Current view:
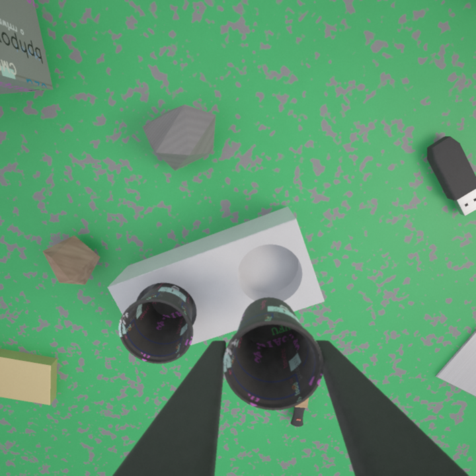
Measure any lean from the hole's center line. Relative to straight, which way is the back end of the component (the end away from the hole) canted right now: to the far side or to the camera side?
Camera side
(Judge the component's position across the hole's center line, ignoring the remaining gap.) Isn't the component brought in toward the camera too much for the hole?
No
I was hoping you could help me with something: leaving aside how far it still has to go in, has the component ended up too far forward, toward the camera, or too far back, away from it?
back
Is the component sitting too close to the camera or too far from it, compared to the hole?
Too far
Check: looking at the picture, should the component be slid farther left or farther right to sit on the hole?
Farther right
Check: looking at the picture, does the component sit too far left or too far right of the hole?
Too far left
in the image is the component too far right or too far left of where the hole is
too far left
